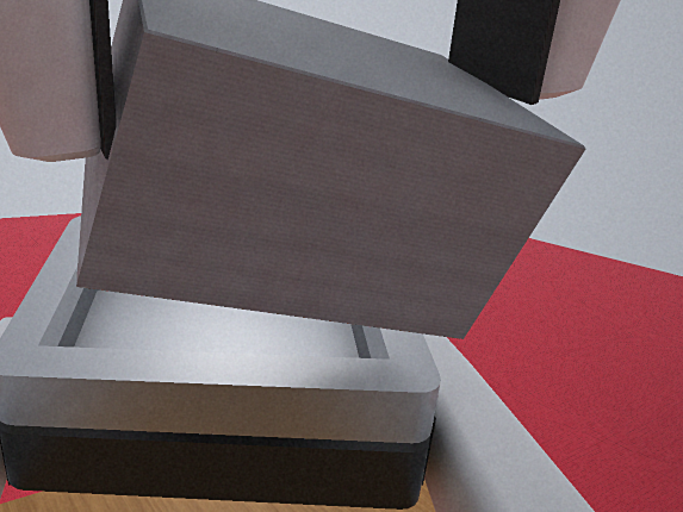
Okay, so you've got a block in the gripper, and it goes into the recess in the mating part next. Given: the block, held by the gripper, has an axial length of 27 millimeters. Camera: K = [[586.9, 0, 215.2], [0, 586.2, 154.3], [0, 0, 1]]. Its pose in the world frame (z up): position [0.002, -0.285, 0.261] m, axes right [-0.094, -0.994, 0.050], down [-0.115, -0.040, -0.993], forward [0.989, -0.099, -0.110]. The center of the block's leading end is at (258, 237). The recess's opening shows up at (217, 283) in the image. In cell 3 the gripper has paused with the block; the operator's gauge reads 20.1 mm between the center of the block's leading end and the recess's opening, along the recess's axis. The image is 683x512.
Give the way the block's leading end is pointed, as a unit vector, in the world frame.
[0.33, 0.23, -0.92]
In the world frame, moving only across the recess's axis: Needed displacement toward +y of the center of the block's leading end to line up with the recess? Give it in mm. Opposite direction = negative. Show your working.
Move to the right ≈ -5.9 mm, along [-0.13, -0.99, 0.04]
Move further from the camera ≈ 18.9 mm, along [0.96, -0.12, 0.27]
y: -5.9 × -0.99 + 18.9 × -0.12 = 3.6 mm
Answer: 3.6
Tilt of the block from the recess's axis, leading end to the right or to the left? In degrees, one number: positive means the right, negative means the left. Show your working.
Leading end at (258, 237)
20 mm back along its center line: (315, 98)
If it were straight, that would be at (262, 88)
The difference has a component of 52.3 px to the right
At about 8.59 px/mm, that's 52.3 / 8.59 = 6.1 mm
Its back end leans asin(6.1 / 20) = 18° that way, so its leading end points to the left
Answer: -18
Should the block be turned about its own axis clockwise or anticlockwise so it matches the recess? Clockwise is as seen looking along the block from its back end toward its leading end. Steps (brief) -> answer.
Across its leading end, its midline runs from (81, 206) to (407, 263)
Matched to the recess, that would run from (87, 185) to (421, 287)
So it's rolled about 13° anticlockwise
Answer: clockwise
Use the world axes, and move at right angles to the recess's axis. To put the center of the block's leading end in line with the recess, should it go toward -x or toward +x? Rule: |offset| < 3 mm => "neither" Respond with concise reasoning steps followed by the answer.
Move to the right ≈ -5.9 mm, along [-0.13, -0.99, 0.04]
Move further from the camera ≈ 18.9 mm, along [0.96, -0.12, 0.27]
x: -5.9 × -0.13 + 18.9 × 0.96 = 18.9 mm
Answer: +x
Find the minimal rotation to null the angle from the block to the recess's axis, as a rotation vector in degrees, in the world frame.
[-17, 4, -5]
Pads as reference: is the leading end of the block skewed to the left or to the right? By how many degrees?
15° left
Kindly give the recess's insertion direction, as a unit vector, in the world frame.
[0.26, -0.07, -0.96]
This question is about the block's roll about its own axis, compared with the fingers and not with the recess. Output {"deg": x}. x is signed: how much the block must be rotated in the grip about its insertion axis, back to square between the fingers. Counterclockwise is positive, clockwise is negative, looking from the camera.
{"deg": 11}
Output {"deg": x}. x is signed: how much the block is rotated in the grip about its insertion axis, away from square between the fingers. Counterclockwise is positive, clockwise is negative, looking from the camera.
{"deg": -11}
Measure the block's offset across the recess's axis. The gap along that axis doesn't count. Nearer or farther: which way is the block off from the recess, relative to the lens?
Nearer
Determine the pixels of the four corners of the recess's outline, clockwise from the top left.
(103, 234), (342, 241), (373, 349), (55, 337)
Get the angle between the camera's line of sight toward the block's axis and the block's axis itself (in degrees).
60
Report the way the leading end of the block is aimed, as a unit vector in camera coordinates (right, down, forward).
[-0.30, 0.86, 0.40]
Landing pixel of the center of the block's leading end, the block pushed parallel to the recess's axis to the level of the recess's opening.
(254, 360)
